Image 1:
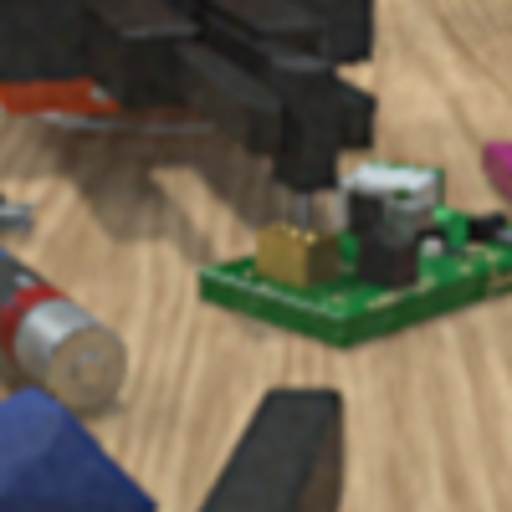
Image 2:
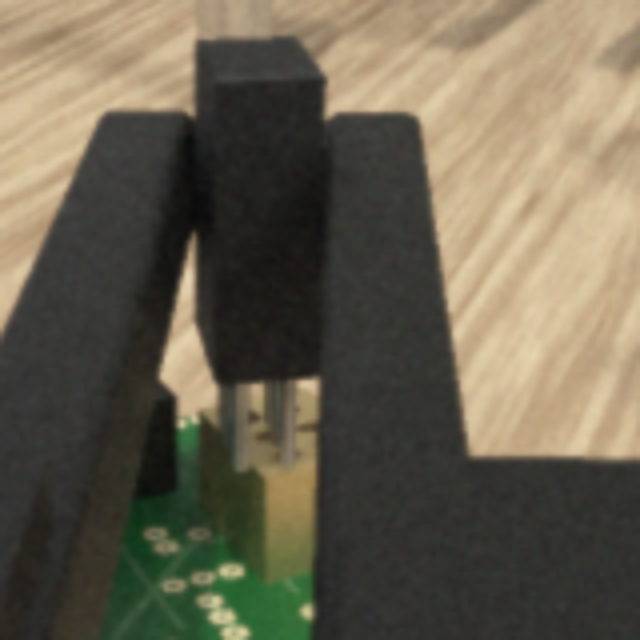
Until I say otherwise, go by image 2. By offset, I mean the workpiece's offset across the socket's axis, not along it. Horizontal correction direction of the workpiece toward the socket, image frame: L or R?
R
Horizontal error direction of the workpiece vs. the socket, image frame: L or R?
L
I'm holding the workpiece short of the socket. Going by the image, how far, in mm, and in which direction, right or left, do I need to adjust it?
2.3 mm, right
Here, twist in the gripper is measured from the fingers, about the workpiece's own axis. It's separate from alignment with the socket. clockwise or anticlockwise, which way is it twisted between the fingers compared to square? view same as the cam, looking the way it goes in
anticlockwise
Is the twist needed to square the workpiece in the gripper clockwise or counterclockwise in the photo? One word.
clockwise
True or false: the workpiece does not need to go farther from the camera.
False
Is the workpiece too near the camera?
Yes
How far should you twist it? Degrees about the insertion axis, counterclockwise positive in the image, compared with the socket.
+15
